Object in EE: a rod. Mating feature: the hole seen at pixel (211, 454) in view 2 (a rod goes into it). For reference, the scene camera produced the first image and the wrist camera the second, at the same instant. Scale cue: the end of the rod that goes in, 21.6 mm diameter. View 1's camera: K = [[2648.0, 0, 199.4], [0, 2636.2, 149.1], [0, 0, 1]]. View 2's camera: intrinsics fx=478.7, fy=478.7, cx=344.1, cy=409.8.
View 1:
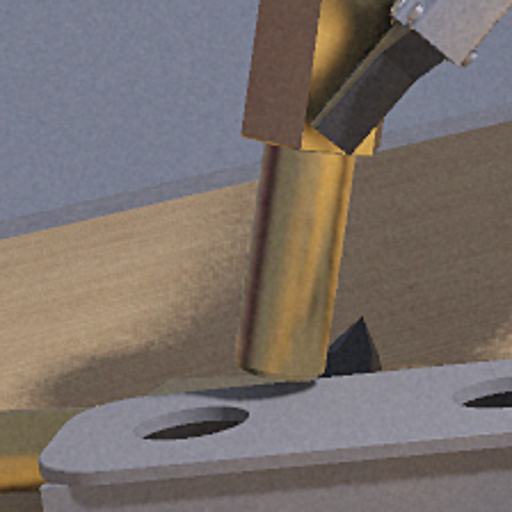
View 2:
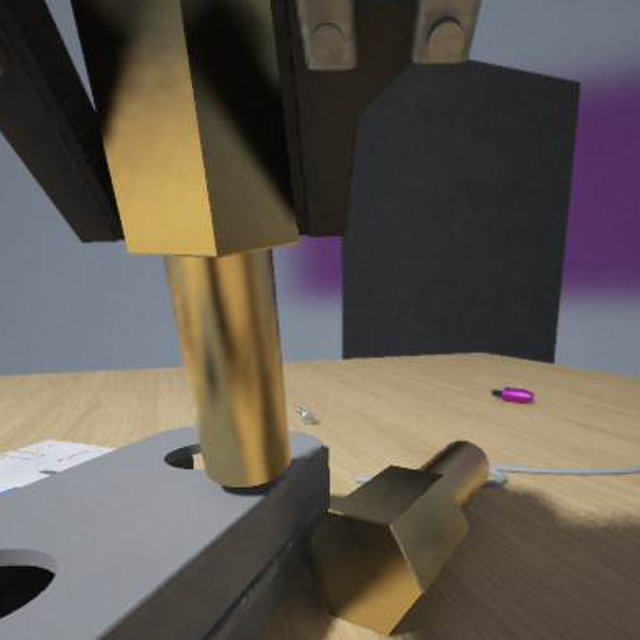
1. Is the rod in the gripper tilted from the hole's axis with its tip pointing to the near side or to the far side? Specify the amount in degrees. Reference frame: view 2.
Far side, 15°
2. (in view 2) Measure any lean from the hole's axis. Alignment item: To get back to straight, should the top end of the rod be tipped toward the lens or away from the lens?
The top end should be tipped 15° away from the lens.
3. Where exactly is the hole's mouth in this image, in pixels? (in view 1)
(191, 422)
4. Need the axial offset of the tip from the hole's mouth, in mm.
4 mm
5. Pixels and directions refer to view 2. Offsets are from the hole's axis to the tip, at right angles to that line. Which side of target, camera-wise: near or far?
Near.
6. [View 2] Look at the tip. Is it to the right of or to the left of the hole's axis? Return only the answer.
Right
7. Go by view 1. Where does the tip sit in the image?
(278, 372)
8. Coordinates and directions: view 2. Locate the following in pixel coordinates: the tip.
(249, 466)
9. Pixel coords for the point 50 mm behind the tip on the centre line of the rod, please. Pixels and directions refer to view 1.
(307, 164)
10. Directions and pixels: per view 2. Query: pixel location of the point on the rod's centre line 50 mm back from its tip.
(220, 267)
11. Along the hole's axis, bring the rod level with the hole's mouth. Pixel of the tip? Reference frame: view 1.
(280, 389)
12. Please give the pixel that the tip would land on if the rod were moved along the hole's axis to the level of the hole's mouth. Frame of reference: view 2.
(250, 482)
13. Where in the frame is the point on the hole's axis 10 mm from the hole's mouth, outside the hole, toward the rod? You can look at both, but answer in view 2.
(208, 422)
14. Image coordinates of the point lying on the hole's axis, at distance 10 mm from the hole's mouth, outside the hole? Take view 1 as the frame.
(184, 380)
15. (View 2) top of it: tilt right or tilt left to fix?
right
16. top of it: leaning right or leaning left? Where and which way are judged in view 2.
left
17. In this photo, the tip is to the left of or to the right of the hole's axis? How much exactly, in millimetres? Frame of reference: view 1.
Right, 22 mm
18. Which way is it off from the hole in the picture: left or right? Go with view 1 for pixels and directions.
Right
